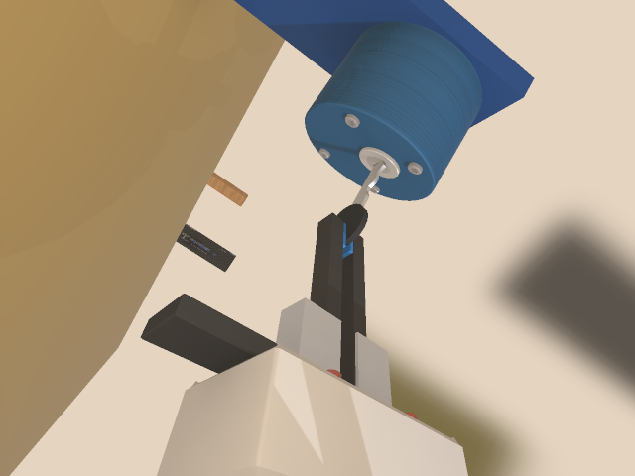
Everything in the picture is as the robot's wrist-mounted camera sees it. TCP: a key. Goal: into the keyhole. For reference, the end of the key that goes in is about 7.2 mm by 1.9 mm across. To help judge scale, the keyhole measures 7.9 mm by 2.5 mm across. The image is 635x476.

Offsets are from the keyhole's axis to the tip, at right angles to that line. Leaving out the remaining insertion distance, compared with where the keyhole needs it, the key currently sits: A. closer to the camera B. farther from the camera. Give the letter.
A

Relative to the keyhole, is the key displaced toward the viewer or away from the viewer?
Toward the viewer

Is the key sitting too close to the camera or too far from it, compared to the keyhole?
Too close

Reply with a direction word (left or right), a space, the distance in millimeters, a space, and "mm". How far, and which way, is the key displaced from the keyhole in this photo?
right 1 mm

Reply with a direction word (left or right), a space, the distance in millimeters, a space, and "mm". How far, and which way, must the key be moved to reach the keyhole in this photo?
left 1 mm

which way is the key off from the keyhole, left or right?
right

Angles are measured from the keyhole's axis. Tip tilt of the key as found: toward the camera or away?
As found, the tip is tilted 5° away from the camera.

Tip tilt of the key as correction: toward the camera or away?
As correction, the tip should be tilted 5° toward the camera.

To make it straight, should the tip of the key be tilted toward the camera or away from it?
The tip should be tilted 5° toward the camera.

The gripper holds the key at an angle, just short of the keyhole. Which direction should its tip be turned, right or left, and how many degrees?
Right, 2 degrees

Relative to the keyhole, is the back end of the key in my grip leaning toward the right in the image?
Yes

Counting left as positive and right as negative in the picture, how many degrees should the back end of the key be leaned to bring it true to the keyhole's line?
2°
